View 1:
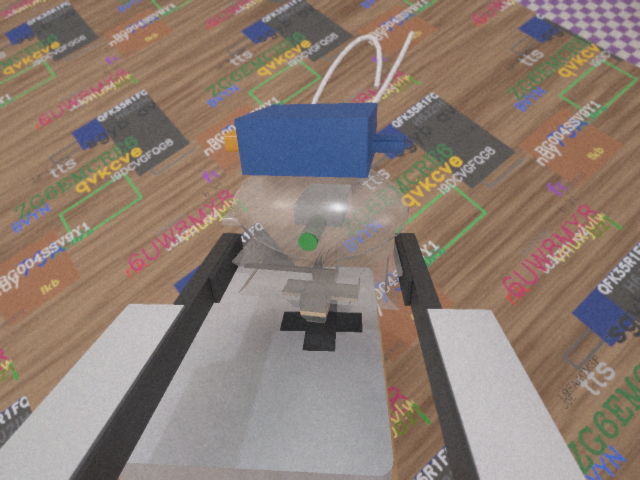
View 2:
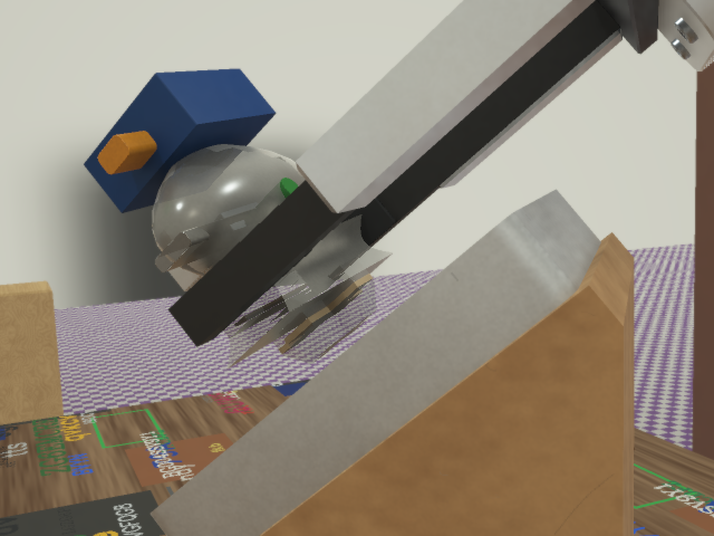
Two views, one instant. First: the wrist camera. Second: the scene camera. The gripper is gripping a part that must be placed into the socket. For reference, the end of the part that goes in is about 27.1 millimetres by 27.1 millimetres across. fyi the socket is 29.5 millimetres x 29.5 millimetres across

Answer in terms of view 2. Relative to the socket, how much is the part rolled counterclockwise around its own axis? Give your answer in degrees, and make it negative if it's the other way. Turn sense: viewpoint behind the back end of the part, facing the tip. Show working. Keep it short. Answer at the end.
Across its tip, its midline runs from (317, 360) to (371, 313)
Matched to the socket, that would run from (314, 361) to (373, 312)
So it's rolled about 8° clockwise
So: -8
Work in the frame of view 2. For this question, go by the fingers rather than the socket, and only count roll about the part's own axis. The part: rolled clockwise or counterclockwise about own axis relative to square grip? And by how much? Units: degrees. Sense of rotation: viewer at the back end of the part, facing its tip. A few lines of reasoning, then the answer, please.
Across its tip, its midline runs from (317, 360) to (371, 313)
Square in the fingers, that would run from (314, 361) to (373, 312)
So it's rolled about 8° clockwise
So: Clockwise, 8°
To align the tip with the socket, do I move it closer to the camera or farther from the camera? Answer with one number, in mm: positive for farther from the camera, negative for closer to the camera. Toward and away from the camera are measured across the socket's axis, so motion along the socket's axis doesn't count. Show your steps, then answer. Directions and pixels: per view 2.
View 2: tip at (343, 337), socket at (367, 342)
View 1: tip at (322, 305), socket at (321, 321)
Let g be the gap along the axis, d the offset away from view 2's camera, and s the offset to the right in view 2
s ≈ -3.5 mm
In view 2 it looks 4.4 mm out along the axis: 1.0 g - 0.02 d = 4.4
In view 1 it looks 0.4 mm across the axis (right is positive): 0.96 d + 0.3 s = 0.4
Solving: g = 4.4 mm, d = 1.5 mm
So: -1.5
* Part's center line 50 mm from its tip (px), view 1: (315, 173)
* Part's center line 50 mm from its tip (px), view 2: (211, 173)
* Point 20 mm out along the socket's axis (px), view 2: (313, 275)
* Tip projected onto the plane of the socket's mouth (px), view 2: (355, 352)
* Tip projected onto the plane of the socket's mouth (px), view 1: (322, 314)
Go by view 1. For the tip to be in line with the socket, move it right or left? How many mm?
Left, 0.4 mm
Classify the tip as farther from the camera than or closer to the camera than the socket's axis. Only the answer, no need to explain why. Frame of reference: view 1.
Farther
